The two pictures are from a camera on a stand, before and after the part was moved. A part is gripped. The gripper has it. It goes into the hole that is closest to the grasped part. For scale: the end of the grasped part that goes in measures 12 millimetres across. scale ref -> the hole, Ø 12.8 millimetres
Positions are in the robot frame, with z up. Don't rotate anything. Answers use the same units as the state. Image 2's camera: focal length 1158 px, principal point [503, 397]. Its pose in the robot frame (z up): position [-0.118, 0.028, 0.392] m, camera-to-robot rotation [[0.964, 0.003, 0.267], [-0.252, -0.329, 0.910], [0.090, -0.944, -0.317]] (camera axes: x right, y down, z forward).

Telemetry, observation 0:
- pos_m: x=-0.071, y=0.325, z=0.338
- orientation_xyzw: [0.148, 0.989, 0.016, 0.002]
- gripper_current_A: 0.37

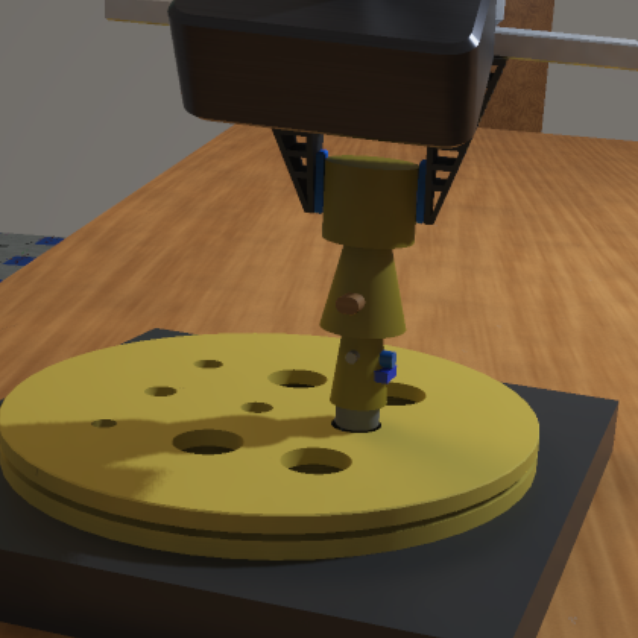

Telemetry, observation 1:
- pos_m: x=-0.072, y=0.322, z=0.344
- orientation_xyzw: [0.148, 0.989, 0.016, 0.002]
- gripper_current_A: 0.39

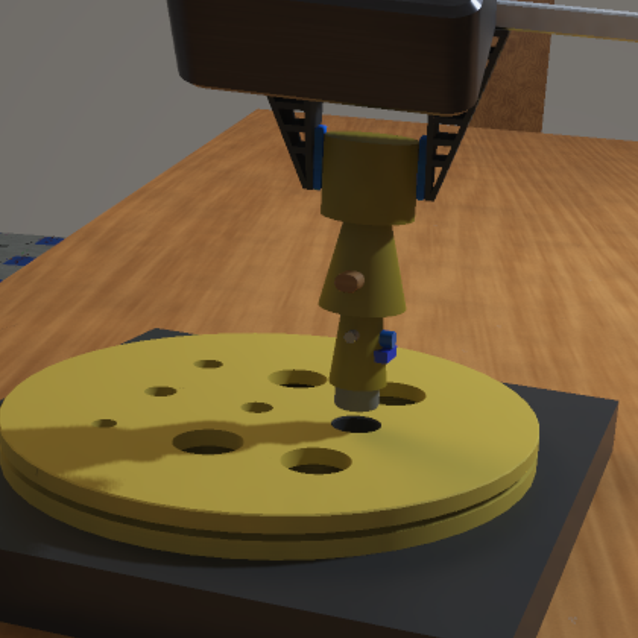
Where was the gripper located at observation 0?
x=-0.071, y=0.325, z=0.338
